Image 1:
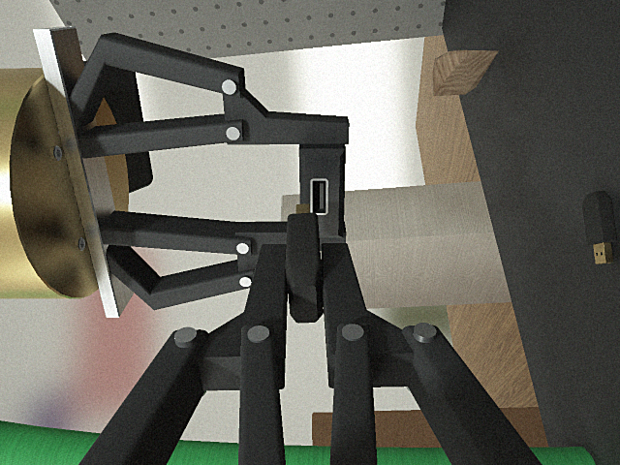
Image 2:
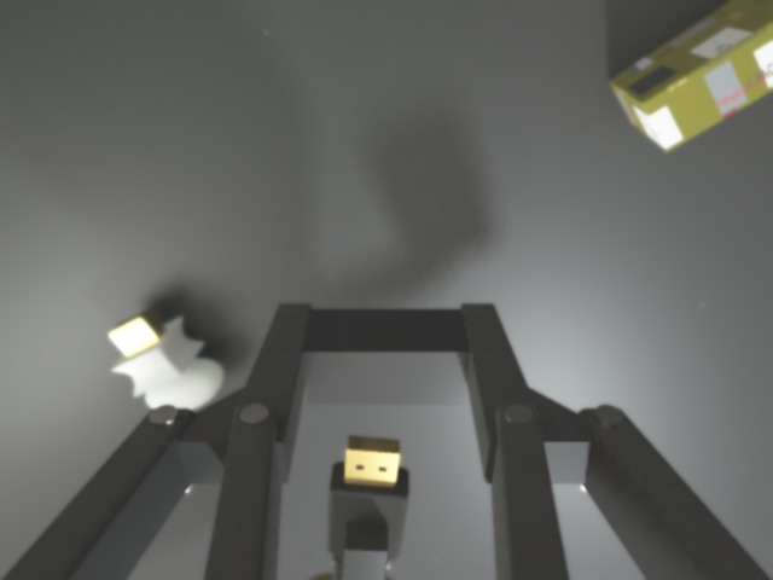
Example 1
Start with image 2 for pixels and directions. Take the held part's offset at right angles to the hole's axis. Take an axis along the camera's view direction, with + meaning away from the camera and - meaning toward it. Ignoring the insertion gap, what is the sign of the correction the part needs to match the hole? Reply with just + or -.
+
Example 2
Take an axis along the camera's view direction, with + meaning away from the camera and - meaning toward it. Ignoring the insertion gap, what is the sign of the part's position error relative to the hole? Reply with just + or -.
-
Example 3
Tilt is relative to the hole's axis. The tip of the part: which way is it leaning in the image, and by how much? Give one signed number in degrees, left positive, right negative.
-5°
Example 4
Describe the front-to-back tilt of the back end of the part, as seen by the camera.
Leaning away from the camera
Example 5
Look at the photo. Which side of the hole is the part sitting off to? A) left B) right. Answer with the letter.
A
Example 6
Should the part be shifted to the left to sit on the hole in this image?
No
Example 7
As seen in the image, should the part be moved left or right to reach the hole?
Right
